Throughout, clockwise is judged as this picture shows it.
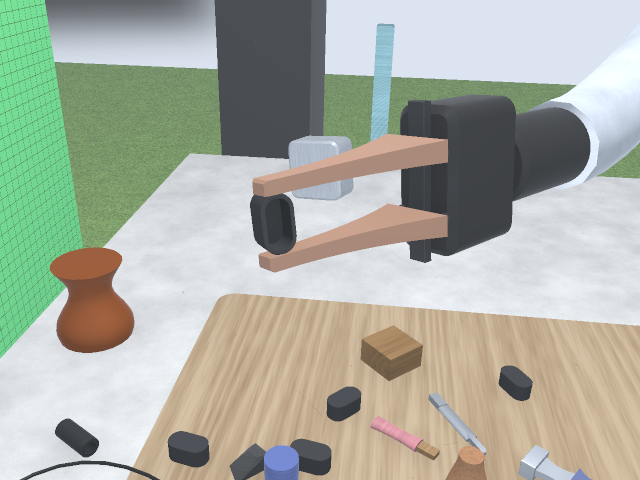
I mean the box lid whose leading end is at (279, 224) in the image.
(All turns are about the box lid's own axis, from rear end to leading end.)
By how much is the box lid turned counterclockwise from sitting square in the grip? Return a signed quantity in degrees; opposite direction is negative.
+2.7
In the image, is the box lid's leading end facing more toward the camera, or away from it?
Toward
